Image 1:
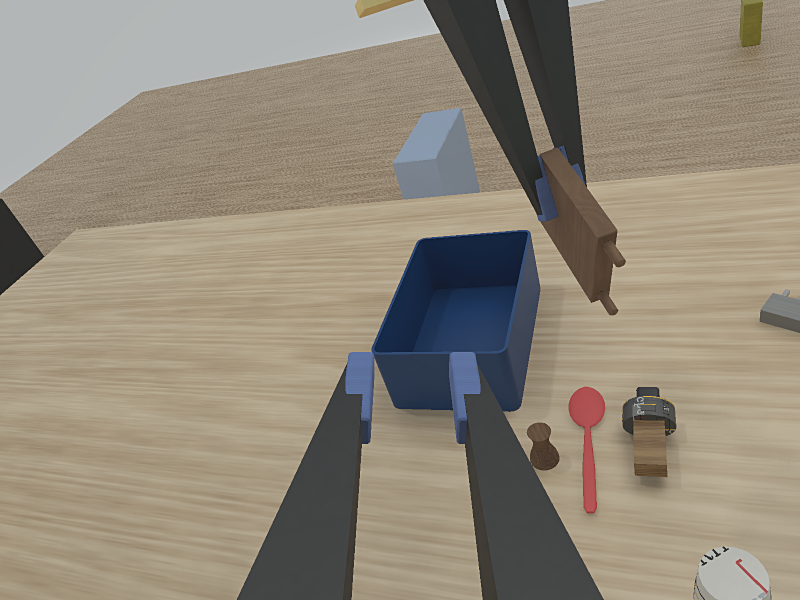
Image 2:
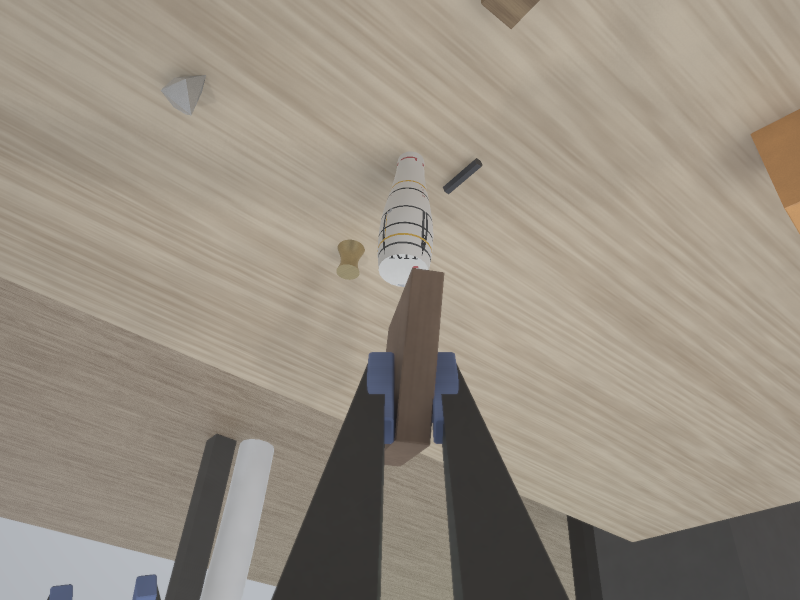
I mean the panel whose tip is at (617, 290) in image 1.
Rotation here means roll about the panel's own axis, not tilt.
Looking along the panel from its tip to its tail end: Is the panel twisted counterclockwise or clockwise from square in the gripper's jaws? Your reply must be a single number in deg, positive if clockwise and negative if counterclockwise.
-6
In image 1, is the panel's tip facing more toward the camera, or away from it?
Toward
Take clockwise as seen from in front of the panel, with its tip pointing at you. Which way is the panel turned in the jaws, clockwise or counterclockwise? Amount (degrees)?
Counterclockwise, 6°
